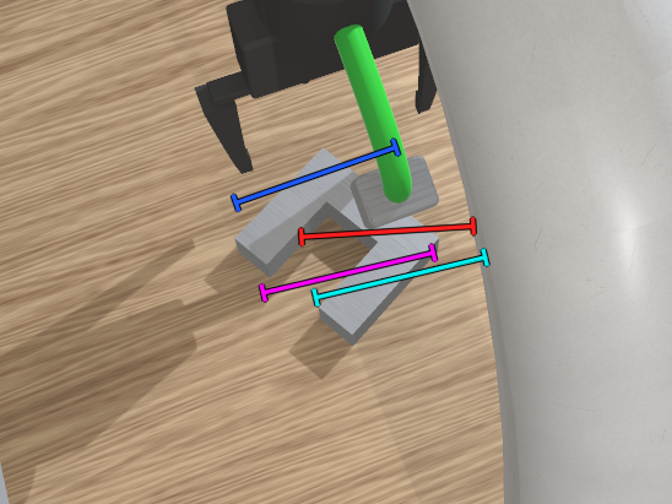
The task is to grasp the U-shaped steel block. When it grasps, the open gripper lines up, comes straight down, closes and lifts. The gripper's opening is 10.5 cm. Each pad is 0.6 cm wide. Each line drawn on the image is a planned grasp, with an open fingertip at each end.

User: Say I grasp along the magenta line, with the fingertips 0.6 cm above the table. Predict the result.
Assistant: A finger hits the U-shaped steel block on the way in.
